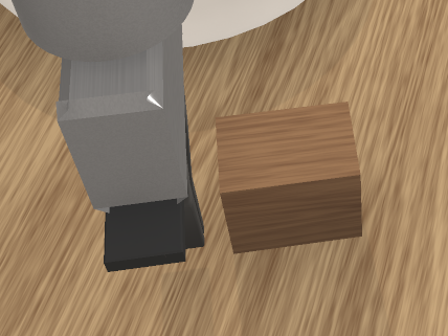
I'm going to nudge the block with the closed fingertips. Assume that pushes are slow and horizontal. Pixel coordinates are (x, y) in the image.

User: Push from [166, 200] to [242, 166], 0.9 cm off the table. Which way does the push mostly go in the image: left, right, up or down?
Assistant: right

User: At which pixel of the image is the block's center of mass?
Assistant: [290, 178]

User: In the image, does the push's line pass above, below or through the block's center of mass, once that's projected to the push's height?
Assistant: Above it

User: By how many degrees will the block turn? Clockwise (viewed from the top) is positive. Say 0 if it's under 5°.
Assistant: 17
